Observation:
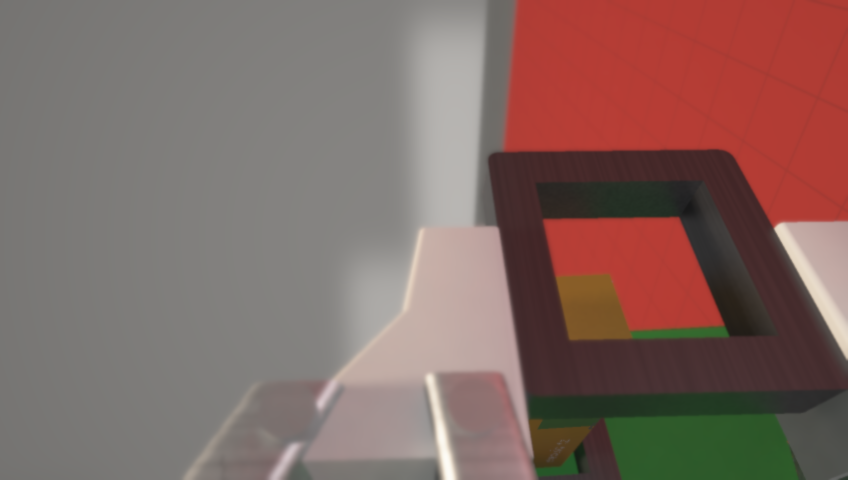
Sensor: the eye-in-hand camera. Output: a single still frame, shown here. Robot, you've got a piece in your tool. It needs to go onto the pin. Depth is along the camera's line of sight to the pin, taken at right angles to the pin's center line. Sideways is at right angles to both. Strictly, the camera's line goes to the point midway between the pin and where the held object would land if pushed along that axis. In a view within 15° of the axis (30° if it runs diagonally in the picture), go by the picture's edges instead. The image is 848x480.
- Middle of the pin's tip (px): [573, 320]
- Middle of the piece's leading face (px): [622, 285]
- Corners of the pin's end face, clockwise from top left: [511, 278], [609, 273], [642, 367], [531, 373]
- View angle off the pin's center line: 33°
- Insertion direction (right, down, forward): [-0.01, 0.62, 0.78]
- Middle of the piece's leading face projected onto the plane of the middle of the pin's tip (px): [601, 322]
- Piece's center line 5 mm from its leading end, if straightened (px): [636, 261]
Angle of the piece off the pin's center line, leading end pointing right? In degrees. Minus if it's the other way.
-1
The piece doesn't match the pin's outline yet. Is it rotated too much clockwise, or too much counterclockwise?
It's rotated too much clockwise.
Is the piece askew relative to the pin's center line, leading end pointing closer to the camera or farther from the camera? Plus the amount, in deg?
Farther, 2°
